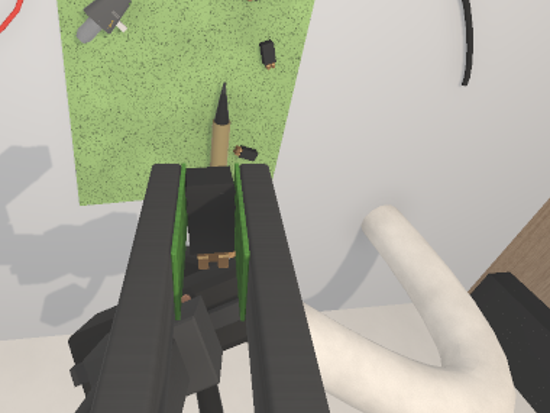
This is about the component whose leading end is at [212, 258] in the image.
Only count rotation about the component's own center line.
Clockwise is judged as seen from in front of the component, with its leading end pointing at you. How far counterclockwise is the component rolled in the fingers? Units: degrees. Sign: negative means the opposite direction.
-4
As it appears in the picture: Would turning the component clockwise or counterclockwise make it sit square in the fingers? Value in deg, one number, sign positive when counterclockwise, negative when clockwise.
-4
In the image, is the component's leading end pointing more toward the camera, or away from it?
Away
